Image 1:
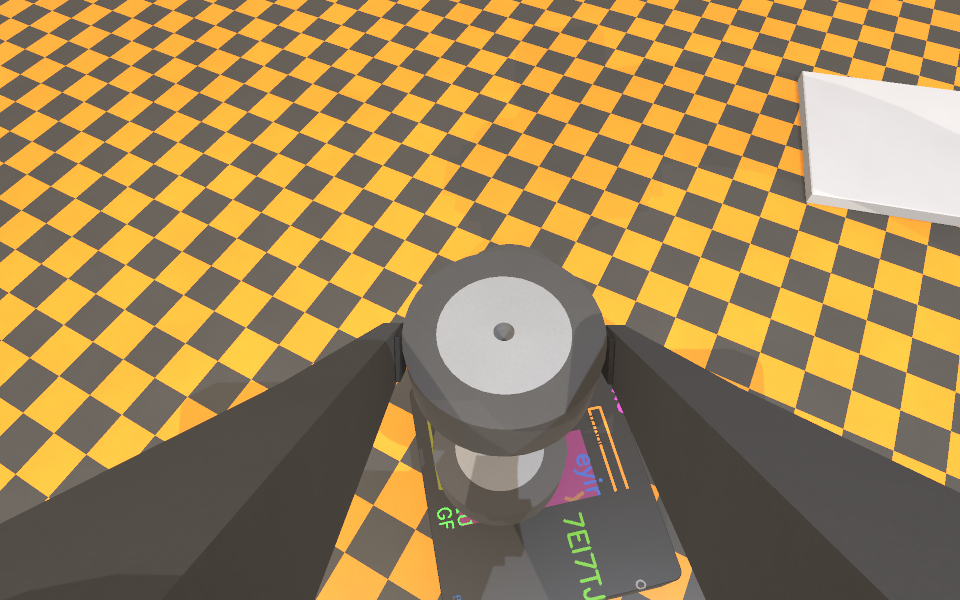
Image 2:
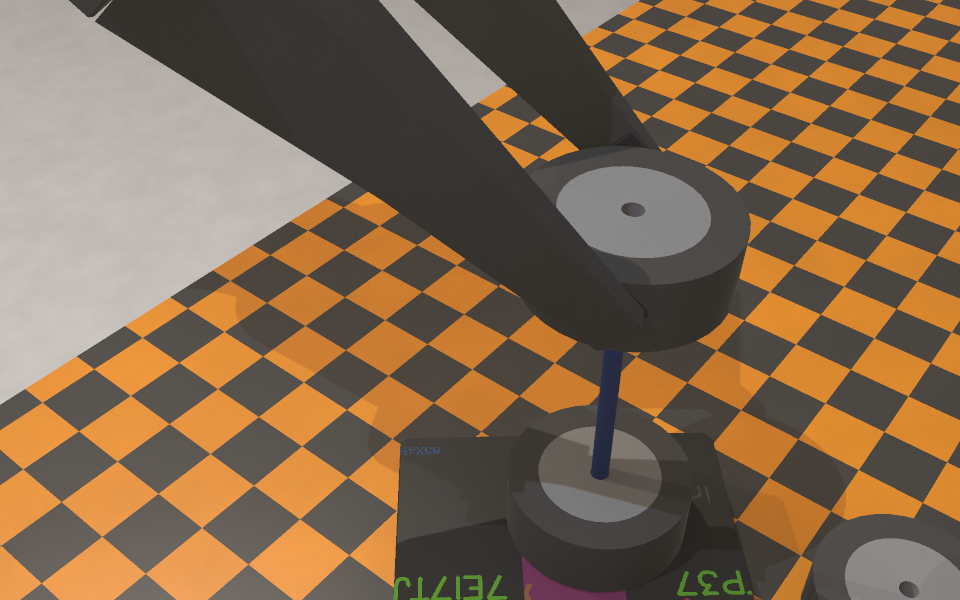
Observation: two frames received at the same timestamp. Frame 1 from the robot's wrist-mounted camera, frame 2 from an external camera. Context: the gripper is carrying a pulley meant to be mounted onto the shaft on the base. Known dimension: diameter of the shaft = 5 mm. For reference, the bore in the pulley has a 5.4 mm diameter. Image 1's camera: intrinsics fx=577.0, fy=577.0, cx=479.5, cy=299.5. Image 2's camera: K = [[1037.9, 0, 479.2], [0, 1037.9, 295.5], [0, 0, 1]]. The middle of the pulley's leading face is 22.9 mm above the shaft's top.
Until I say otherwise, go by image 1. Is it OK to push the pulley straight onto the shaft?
Yes. It's lined up and straight, so slide it straight on.
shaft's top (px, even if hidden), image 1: (501, 398)
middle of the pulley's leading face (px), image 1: (502, 367)
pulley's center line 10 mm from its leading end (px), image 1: (503, 350)
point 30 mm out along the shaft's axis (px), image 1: (502, 356)
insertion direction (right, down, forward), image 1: [0.02, 0.53, 0.85]
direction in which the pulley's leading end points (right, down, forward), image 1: [0.01, 0.55, 0.84]
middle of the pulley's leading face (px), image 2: (622, 278)
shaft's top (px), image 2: (613, 348)
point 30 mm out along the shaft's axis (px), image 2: (624, 254)
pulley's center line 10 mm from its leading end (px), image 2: (628, 244)
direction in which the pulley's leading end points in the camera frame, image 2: [-0.02, 0.75, 0.66]
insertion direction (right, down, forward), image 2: [0.00, 0.76, 0.65]
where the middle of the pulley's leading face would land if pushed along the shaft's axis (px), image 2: (614, 349)
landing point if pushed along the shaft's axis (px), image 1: (501, 398)
